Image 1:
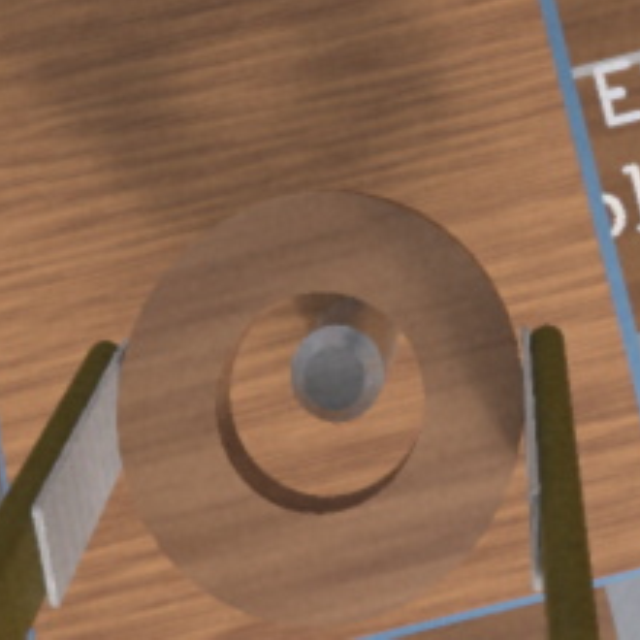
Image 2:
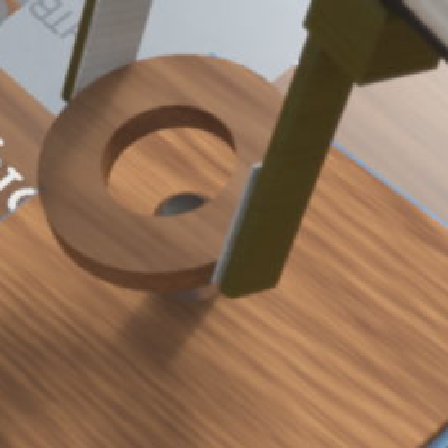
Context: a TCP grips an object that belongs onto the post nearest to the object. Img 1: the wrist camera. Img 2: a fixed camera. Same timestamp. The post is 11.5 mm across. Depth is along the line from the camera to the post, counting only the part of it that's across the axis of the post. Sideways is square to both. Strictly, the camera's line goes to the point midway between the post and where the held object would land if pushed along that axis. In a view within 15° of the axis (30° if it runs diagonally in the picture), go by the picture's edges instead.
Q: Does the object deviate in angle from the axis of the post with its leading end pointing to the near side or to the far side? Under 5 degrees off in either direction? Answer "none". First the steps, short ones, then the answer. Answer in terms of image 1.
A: If it were straight, the object would be seen about 18° from end-on
It's seen about 15° from end-on
Its back end leans 18 - 15 = 3° to the near side, so its leading end points to the far side
Answer: none
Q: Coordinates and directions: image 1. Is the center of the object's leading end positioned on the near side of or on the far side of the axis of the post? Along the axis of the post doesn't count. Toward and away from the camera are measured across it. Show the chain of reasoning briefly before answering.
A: Image 1: leading end at (329, 388), post at (334, 378)
Image 2: leading end at (173, 182), post at (185, 210)
Let g be the gap along the axis, d the offset away from image 1's camera, and s the offset to the right in image 1
s ≈ 0.0 mm
In image 1 it looks 1.2 mm out along the axis: 0.3 g + 0.95 d = 1.2
In image 2 it looks 4.9 mm out along the axis: 0.61 g - 0.07 d + 0.79 s = 4.9
Solving: g = 7.9 mm, d = -1.2 mm
Answer: near side
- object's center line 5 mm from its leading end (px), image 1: (321, 398)
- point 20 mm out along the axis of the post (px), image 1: (302, 435)
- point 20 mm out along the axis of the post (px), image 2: (175, 134)
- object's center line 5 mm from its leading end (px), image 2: (169, 164)
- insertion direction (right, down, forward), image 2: [0.11, 0.52, 0.85]
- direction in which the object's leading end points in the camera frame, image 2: [0.17, 0.48, 0.86]
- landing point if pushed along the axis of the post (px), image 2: (177, 211)
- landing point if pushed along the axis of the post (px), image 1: (339, 369)
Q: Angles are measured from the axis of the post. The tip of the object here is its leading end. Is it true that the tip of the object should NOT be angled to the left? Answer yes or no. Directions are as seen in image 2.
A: no
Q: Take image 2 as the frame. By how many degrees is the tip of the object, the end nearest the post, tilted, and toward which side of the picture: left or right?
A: 4° to the right
